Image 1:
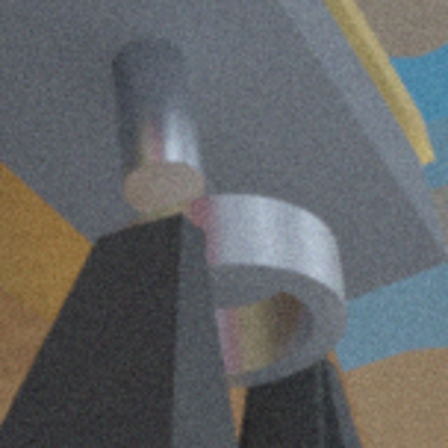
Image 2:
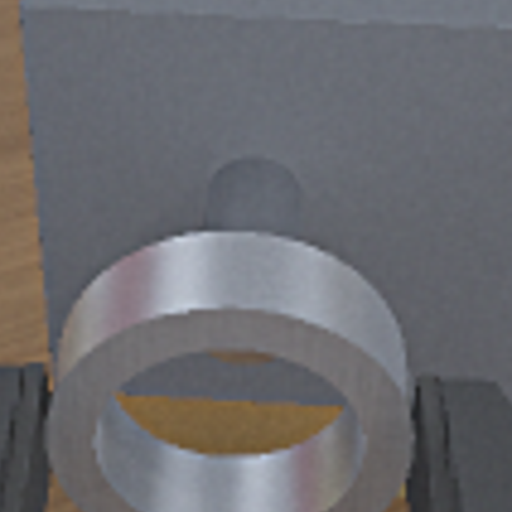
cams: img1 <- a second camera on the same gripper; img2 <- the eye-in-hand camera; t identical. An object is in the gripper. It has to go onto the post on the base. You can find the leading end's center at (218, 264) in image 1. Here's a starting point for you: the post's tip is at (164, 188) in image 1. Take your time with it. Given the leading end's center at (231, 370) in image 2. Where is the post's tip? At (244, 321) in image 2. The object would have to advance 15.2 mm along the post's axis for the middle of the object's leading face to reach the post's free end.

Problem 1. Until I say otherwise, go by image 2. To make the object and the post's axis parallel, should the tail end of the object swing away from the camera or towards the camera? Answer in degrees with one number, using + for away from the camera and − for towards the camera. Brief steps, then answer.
Leading end at (231, 370)
10 mm back along its center line: (229, 459)
If it were straight, that would be at (224, 452)
The difference has a component of 7.1 px away from the camera
At about 9.92 px/mm, that's 7.1 / 9.92 = 0.7 mm
Its tail end leans asin(0.7 / 10) = 4° that way, so its leading end points towards the camera
So: -4
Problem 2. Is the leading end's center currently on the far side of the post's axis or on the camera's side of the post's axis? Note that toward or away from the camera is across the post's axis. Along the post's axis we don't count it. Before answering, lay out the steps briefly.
Image 2: leading end at (231, 370), post at (244, 321)
Image 1: leading end at (218, 264), post at (164, 188)
Let g be the gap along the axis, d the offset away from image 2's camera, and s the offset to the right in image 2
s ≈ -0.7 mm
In image 2 it looks 4.0 mm out along the axis: 0.58 g + 0.81 d = 4.0
In image 1 it looks 5.1 mm across the axis (right is positive): -0.92 d + 0.4 s = 5.1
Solving: g = 15.1 mm, d = -5.8 mm
So: Camera's side
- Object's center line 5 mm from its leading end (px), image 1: (221, 301)
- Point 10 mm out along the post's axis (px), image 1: (171, 250)
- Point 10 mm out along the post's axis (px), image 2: (238, 388)
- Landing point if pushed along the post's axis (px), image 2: (241, 267)
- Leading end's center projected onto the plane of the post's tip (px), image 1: (203, 167)
